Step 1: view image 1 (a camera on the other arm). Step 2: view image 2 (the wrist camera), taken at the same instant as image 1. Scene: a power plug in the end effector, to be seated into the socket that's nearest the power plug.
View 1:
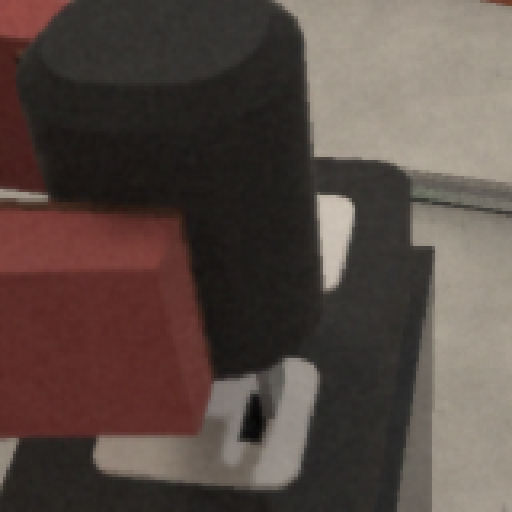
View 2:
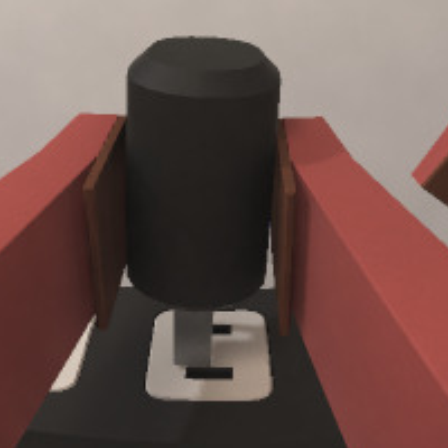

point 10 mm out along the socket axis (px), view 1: (194, 359)
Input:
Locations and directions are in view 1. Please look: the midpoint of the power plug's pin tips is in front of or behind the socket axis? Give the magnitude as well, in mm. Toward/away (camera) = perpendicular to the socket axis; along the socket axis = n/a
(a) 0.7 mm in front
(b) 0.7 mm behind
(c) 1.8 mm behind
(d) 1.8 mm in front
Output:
c
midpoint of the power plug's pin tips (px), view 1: (225, 395)
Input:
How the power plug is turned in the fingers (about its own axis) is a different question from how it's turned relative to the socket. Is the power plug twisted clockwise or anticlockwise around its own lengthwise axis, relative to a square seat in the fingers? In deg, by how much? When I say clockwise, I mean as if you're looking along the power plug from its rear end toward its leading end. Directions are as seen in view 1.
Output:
0.0 deg
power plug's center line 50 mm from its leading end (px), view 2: (203, 86)
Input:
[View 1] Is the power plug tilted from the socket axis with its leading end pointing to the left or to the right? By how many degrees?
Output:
right, 0.7 deg
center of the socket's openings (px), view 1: (206, 412)
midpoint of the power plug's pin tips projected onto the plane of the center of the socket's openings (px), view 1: (226, 397)
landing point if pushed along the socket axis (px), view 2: (194, 344)
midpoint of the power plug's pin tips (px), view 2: (194, 342)
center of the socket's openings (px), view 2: (209, 350)
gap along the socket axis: 0.3 mm
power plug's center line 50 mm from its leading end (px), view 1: (161, 75)
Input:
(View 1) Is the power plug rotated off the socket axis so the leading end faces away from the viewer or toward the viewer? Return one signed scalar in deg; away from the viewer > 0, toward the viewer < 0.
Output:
2.7
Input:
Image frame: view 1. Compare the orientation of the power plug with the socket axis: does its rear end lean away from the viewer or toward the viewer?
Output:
toward
